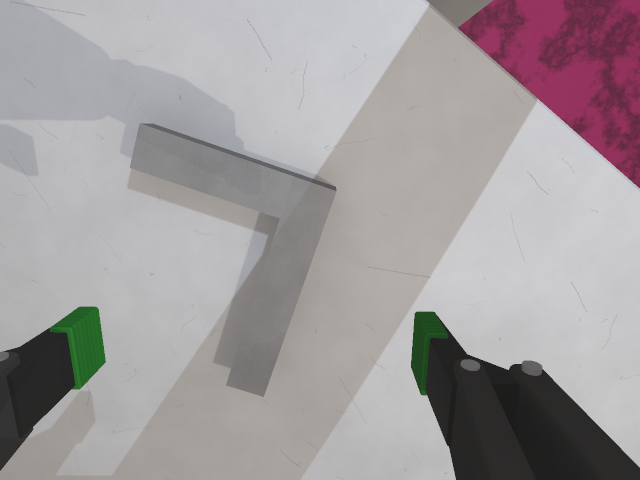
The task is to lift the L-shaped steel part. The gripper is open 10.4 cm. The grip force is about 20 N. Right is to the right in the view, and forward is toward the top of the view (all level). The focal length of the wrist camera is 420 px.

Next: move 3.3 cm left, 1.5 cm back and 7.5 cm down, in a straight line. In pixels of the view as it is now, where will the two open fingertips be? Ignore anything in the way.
[118, 293] and [318, 295]

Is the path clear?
Yes.

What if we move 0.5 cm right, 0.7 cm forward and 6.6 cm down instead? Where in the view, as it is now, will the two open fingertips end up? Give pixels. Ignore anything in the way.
[181, 257] and [397, 260]

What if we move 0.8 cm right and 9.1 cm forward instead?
[89, 39] and [461, 42]

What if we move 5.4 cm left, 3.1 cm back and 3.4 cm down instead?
[31, 361] and [268, 365]
